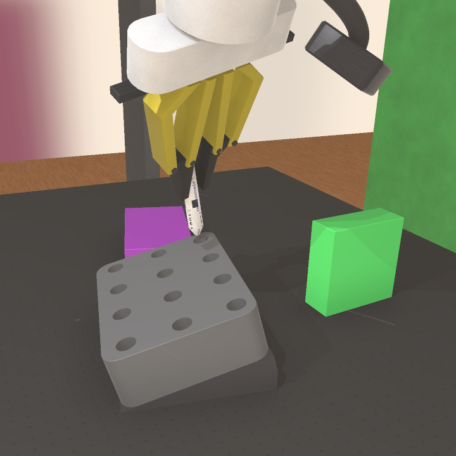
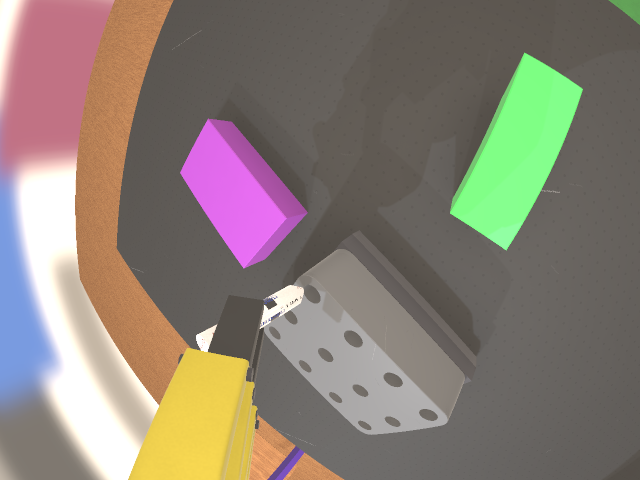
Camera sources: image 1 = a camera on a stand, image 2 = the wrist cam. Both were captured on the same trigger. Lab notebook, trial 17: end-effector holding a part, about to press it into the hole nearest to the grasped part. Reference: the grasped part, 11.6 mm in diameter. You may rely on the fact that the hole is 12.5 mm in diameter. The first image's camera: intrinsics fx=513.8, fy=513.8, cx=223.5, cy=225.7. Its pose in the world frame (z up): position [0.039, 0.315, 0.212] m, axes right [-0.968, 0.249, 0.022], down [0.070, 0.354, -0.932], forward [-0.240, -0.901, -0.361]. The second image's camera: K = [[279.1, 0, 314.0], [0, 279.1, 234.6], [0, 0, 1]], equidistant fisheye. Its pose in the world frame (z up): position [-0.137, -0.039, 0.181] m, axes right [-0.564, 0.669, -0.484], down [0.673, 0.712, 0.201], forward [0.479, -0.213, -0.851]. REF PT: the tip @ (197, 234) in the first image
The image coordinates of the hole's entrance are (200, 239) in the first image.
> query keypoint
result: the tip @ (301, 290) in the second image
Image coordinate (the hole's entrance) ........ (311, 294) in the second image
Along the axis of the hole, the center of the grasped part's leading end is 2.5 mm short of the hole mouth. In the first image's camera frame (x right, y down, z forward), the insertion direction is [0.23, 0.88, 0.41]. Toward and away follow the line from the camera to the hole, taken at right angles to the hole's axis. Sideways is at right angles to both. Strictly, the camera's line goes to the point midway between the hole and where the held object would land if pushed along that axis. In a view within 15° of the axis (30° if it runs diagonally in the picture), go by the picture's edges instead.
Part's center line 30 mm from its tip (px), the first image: (191, 198)
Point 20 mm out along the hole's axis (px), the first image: (194, 216)
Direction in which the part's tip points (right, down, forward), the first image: [0.13, 0.94, 0.33]
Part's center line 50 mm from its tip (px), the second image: (231, 331)
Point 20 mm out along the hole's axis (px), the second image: (287, 313)
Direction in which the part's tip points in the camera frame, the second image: [0.60, -0.24, 0.76]
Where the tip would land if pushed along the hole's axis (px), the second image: (304, 287)
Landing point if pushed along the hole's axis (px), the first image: (198, 237)
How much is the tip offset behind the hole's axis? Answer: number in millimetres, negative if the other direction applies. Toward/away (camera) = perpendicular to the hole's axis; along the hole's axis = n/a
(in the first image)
+5.4
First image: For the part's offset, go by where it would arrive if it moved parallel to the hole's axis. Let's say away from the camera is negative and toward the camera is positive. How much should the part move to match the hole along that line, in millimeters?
+5.4 mm
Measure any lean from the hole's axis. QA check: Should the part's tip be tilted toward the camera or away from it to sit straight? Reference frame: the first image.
The tip should be tilted 4° away from the camera.
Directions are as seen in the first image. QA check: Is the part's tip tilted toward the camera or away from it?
The tip is tilted 4° toward the camera.
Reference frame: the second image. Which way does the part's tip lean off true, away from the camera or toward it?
Away
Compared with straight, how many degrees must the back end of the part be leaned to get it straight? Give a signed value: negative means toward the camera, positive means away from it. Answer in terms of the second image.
+7°
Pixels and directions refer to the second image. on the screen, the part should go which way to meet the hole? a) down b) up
a
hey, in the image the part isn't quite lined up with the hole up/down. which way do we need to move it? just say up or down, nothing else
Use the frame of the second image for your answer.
down
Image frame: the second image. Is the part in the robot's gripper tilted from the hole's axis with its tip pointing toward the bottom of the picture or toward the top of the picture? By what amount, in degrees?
Down, 4°
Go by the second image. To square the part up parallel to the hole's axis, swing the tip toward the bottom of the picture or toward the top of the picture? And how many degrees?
Up, 4°
